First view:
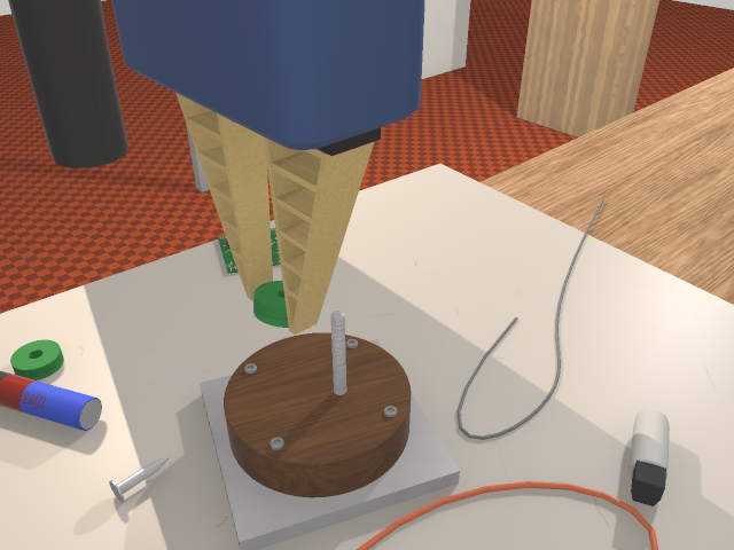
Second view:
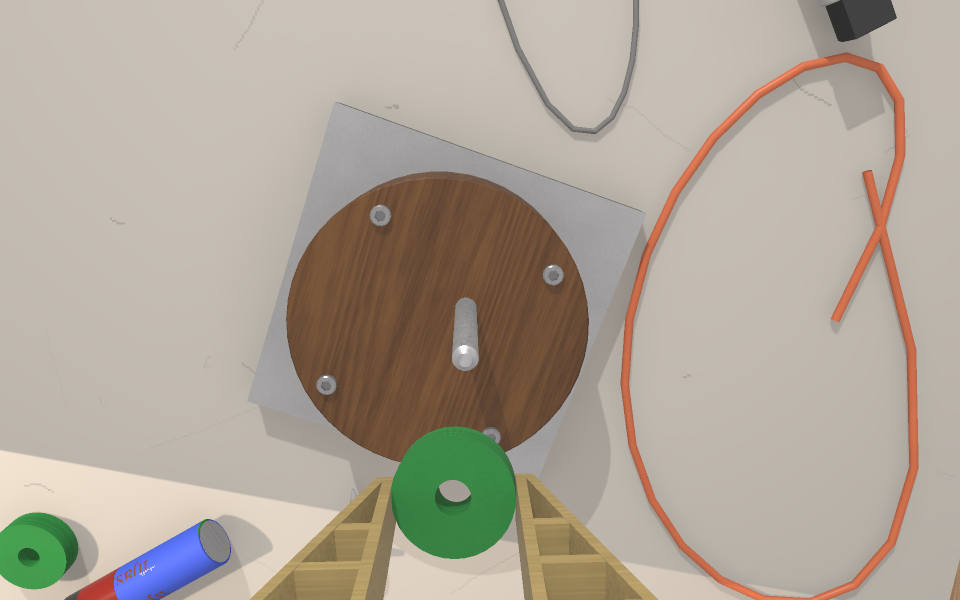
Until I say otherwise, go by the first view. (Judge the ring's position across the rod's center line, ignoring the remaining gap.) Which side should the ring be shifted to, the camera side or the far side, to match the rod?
The far side, 13.3 mm.

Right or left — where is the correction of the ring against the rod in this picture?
Right

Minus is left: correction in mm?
23.3 mm

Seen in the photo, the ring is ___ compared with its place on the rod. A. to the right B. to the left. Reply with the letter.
B

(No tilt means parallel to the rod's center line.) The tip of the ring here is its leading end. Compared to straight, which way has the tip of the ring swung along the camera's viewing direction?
Toward the camera

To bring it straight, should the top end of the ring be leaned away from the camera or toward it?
Lean it 9 degrees toward the camera.

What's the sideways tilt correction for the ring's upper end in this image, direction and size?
Left, 7°

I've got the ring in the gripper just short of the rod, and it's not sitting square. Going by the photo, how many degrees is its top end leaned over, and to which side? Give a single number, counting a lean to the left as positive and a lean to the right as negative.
-7°

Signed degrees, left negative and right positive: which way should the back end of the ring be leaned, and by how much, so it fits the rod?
-7°
